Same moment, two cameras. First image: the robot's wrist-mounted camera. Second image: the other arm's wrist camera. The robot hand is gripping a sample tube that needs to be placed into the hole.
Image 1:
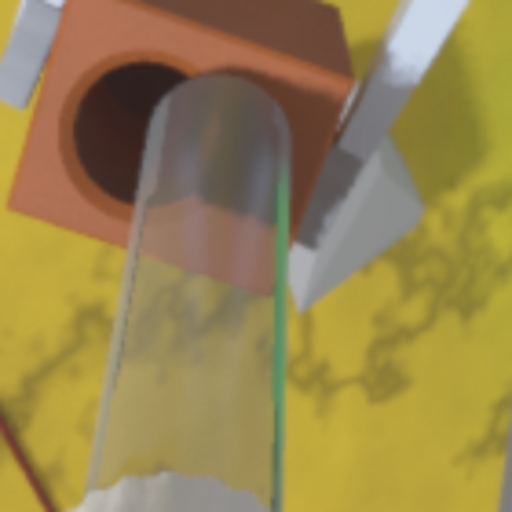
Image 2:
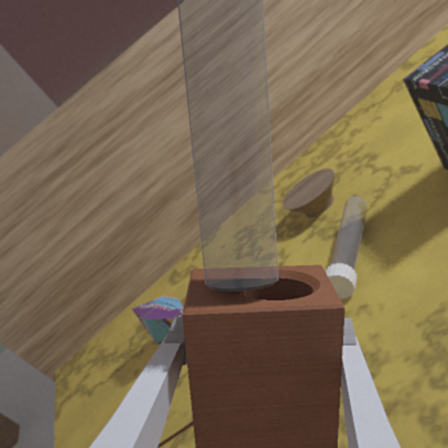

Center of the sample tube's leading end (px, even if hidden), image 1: (219, 139)
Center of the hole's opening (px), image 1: (146, 139)
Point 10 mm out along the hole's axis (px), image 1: (141, 159)
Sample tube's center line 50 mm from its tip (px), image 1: (201, 325)
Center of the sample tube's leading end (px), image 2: (242, 284)
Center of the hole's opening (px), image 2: (276, 283)
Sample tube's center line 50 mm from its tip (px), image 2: (226, 82)
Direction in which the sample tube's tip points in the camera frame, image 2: [0.04, 0.96, 0.28]
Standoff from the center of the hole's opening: 1.6 mm
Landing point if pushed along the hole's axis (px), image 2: (242, 290)
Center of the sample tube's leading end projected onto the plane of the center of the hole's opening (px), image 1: (220, 136)
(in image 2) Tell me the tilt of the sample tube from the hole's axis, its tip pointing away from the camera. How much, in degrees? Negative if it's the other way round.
-9
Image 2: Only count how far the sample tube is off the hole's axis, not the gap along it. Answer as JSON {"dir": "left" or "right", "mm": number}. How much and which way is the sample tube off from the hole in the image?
{"dir": "left", "mm": 9.5}
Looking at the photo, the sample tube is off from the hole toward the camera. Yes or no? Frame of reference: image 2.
Yes
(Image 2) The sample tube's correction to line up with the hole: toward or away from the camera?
Away
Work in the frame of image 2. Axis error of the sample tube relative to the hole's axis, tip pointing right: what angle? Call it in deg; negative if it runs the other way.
2
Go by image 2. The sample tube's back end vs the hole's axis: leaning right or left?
Left
